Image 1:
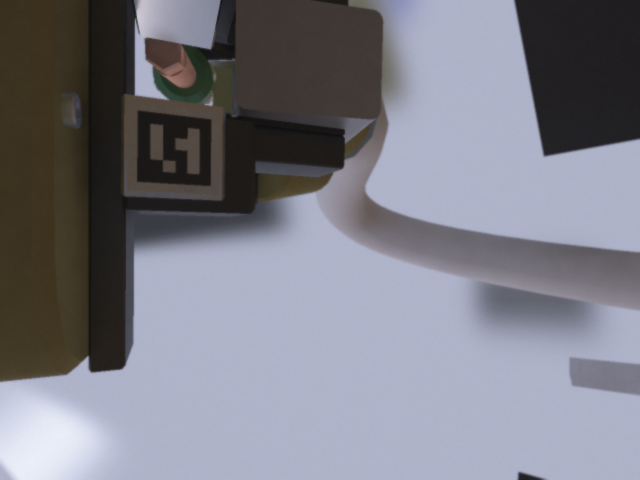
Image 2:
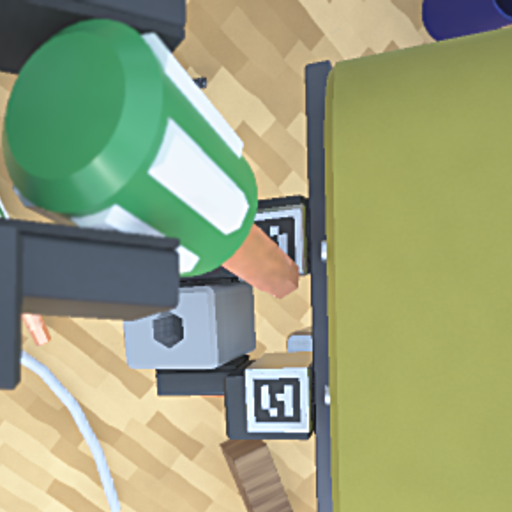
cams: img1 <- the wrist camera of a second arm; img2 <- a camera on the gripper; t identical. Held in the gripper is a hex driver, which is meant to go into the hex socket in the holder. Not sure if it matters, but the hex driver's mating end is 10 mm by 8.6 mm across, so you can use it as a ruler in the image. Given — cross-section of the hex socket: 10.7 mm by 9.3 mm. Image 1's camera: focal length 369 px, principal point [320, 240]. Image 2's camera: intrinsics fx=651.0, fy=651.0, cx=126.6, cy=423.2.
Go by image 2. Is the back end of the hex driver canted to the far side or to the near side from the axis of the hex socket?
near side
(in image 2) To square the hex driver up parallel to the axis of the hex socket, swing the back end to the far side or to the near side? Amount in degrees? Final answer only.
far side, 6°
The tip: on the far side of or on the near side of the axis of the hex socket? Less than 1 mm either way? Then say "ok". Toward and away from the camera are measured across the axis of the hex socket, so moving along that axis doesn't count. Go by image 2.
near side
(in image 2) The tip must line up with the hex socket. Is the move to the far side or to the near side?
far side
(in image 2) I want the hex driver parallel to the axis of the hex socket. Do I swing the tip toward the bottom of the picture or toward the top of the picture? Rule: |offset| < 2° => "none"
up
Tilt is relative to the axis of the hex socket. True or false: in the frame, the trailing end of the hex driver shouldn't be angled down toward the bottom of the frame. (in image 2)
False
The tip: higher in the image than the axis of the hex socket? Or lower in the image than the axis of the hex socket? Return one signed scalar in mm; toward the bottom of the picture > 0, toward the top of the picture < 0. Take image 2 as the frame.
-5.5
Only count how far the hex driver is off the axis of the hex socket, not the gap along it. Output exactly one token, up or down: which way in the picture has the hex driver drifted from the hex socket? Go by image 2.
up
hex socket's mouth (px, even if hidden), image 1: [289, 104]
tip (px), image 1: [162, 51]
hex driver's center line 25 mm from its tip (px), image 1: [174, 64]
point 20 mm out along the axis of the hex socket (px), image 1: [281, 124]
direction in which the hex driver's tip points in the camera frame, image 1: [0.25, 0.30, -0.92]
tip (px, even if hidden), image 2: [281, 279]
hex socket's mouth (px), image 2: [168, 329]
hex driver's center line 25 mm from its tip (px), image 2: [249, 253]
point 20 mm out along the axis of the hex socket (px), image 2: [130, 339]
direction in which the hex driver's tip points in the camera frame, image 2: [0.48, 0.02, 0.88]
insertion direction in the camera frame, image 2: [0.52, -0.25, 0.82]
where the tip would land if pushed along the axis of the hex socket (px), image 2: [283, 278]
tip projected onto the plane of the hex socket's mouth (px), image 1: [161, 48]
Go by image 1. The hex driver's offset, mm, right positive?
-31.1 mm
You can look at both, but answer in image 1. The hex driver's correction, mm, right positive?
31.1 mm
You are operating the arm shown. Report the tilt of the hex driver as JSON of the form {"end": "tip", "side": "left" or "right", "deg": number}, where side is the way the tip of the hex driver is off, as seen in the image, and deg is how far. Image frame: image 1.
{"end": "tip", "side": "right", "deg": 2}
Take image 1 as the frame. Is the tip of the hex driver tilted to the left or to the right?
The tip is tilted to the right.
